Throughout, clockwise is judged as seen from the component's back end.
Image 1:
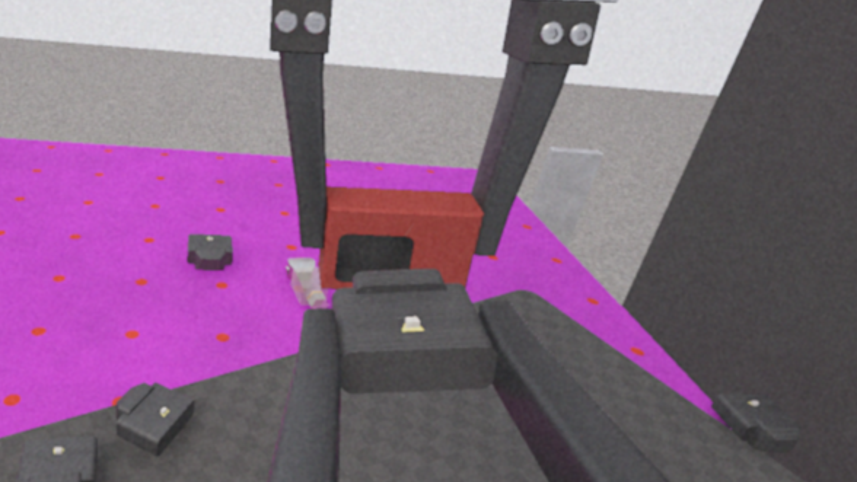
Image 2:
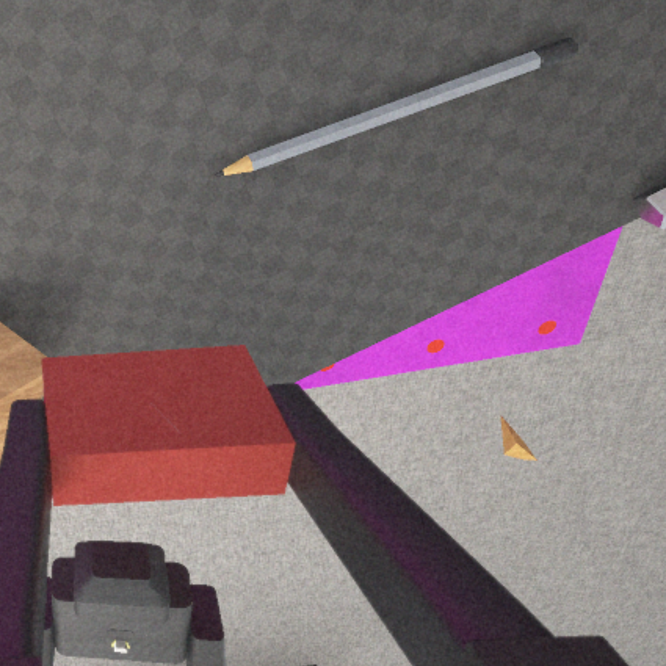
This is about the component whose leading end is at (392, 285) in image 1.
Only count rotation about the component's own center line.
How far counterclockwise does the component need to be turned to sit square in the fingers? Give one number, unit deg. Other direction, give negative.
0
